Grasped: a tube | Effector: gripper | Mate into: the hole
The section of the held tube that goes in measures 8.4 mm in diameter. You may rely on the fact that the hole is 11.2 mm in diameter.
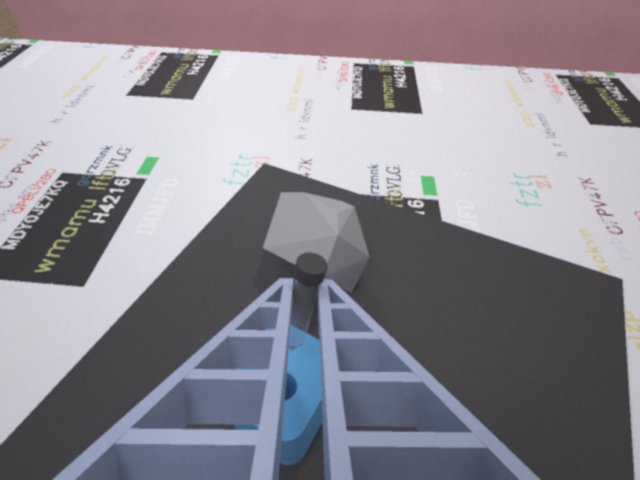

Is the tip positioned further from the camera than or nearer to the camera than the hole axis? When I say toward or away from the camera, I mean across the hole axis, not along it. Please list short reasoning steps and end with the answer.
Tip at [291, 348], hole at [283, 386]
Gap along the axis ≈ 10.8 mm
Pushed straight in, it lands at [292, 360]
Its miss has a component of 24.7 px further from the camera
Scale that way ≈ 2.35 px/mm
Offset = 24.7 / 2.35 = 10.5 mm
=> further

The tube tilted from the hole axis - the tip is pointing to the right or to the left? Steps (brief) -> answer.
Tip at [291, 348]
30 mm back along its center line: [303, 299]
If it were straight, that would be at [289, 308]
The difference has a component of 14.8 px to the right
At about 2.86 px/mm, that's 14.8 / 2.86 = 5.2 mm
Its top leans asin(5.2 / 30) = 10° that way, so its tip points to the left
=> left

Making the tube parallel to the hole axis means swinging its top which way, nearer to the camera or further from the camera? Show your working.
Tip at [291, 348]
30 mm back along its center line: [303, 299]
If it were straight, that would be at [289, 308]
The difference has a component of 9.1 px further from the camera
At about 2.44 px/mm, that's 9.1 / 2.44 = 3.7 mm
Its top leans asin(3.7 / 30) = 7° that way, so its tip points nearer to the camera
=> nearer

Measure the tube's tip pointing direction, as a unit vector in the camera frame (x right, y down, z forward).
[-0.17, 0.76, 0.63]
